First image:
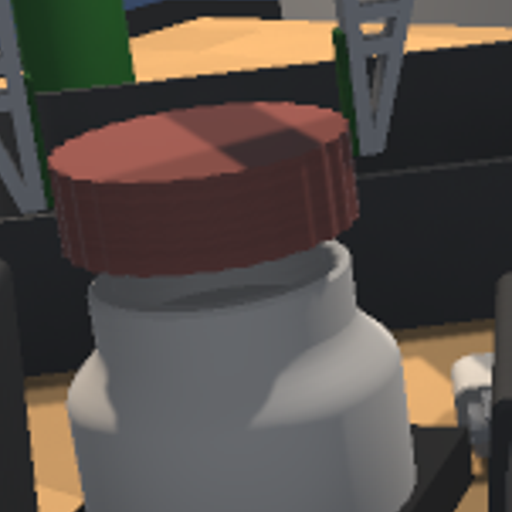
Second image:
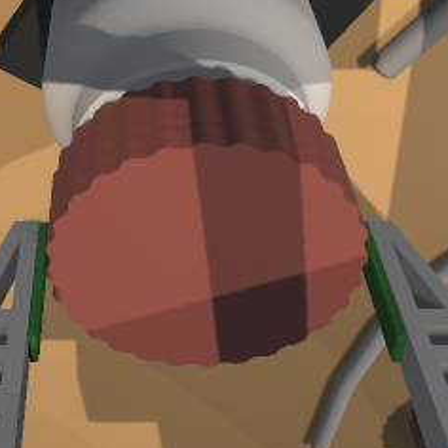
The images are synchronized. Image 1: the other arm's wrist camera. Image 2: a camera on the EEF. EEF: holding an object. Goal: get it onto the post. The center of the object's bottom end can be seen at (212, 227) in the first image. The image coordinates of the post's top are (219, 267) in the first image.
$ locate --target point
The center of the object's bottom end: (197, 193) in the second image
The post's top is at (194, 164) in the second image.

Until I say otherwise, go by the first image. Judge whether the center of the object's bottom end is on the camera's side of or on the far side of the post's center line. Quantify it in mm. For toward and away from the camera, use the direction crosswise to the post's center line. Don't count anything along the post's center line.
far side, 0.1 mm
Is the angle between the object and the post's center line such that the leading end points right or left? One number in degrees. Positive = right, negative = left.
0
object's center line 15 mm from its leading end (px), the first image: (200, 148)
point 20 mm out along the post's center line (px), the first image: (203, 163)
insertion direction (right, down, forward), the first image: [0.09, 0.95, 0.31]
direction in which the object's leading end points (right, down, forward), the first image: [0.09, 0.95, 0.31]
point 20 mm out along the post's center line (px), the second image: (203, 245)
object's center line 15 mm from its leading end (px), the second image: (205, 258)
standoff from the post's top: 7.8 mm
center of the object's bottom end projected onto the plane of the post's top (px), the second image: (194, 164)
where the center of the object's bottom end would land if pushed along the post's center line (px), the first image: (218, 267)
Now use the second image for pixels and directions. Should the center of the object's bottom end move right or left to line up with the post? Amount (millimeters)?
0.0 mm
